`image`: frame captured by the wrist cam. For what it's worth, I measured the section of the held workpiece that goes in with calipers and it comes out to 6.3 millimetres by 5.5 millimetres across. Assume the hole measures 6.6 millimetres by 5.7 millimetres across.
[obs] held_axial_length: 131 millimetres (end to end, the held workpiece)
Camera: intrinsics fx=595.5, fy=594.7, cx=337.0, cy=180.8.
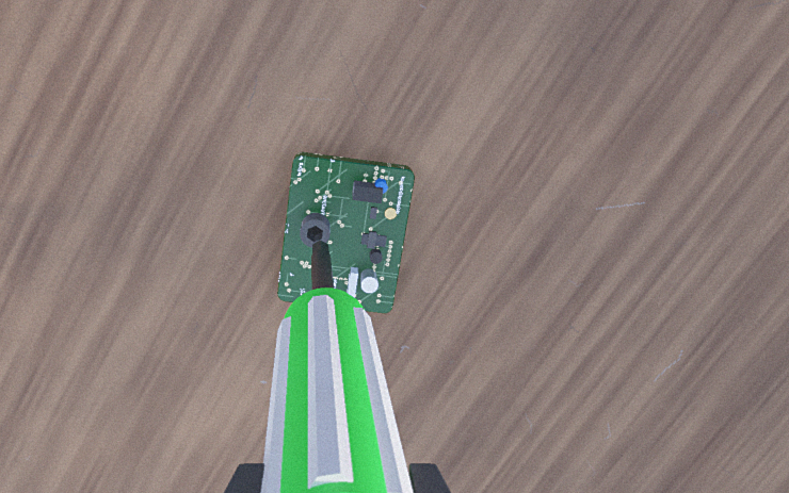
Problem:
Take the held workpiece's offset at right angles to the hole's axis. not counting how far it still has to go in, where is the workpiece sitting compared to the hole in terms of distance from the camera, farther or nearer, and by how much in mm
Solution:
nearer, 2.3 mm
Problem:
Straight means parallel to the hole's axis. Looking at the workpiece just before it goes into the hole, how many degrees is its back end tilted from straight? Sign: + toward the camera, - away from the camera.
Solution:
+3°
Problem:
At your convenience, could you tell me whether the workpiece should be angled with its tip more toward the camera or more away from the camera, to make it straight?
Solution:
Toward
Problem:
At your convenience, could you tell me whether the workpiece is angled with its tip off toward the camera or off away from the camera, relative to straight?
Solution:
Away
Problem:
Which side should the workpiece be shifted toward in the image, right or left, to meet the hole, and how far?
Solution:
Left, 2.4 mm
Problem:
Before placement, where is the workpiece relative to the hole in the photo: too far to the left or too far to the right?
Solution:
It's too far to the right.
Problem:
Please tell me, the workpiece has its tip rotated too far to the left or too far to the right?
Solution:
Too far to the left.
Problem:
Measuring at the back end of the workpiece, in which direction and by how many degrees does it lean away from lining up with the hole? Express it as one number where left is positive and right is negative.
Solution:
-3°
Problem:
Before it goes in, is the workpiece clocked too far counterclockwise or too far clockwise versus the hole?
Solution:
counterclockwise
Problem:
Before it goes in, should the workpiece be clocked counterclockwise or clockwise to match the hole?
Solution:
clockwise
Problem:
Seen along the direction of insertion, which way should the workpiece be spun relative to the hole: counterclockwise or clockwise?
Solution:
It should be spun clockwise.
